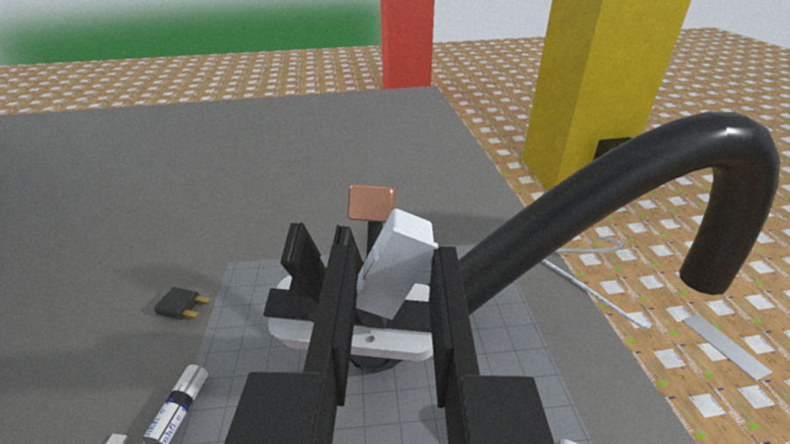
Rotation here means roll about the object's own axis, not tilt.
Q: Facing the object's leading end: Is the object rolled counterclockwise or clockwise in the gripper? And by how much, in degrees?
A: 24° counterclockwise
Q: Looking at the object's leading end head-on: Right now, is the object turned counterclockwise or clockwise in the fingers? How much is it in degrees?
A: 24° counterclockwise
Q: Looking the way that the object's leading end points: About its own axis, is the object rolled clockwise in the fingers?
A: Yes
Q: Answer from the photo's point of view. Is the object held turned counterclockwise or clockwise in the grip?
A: Clockwise
